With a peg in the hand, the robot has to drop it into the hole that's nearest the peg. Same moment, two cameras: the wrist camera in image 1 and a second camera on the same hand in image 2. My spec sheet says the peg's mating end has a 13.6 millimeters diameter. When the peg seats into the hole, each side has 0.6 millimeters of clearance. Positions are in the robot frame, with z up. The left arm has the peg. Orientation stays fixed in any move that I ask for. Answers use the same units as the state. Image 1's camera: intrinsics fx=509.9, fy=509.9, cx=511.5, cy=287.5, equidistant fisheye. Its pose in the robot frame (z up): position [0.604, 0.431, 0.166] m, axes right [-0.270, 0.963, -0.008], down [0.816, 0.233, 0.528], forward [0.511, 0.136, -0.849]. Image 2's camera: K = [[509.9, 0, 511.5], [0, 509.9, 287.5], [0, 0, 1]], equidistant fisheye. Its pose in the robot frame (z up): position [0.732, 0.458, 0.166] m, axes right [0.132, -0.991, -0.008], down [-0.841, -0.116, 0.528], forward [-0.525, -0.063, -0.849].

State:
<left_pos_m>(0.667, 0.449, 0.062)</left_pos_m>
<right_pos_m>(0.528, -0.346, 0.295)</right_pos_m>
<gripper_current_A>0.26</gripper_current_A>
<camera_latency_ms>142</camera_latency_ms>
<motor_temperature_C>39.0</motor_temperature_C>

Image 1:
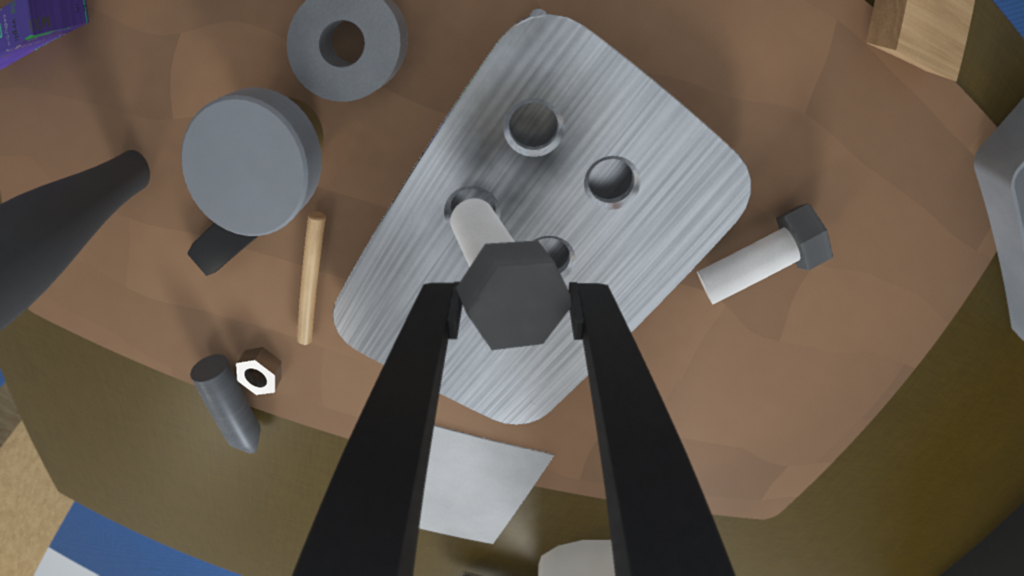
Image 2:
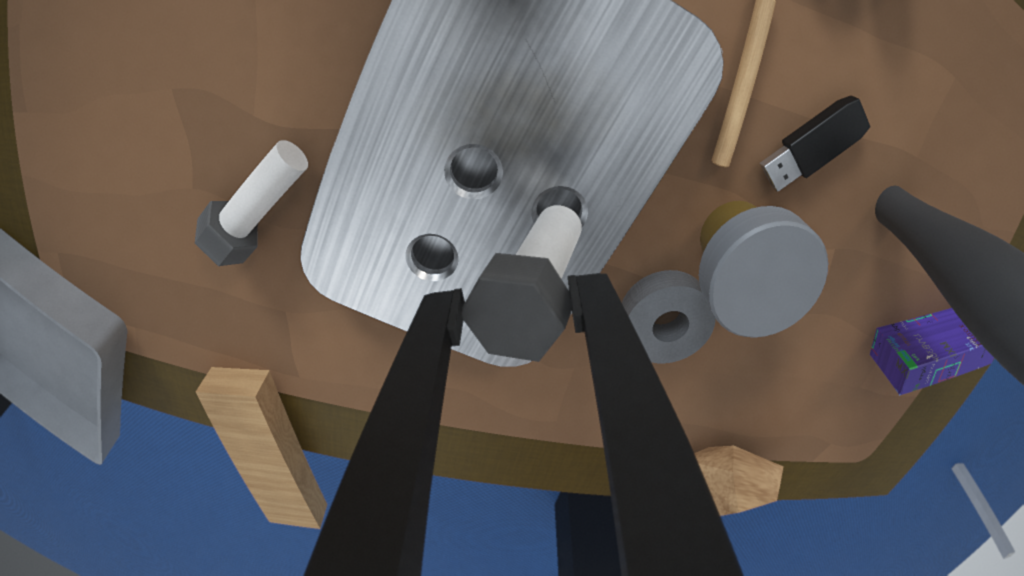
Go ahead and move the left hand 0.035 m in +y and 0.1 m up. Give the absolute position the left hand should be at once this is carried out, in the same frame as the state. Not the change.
(0.667, 0.484, 0.162)
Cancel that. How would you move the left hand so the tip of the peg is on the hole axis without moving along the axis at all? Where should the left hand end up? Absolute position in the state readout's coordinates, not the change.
(0.668, 0.449, 0.062)
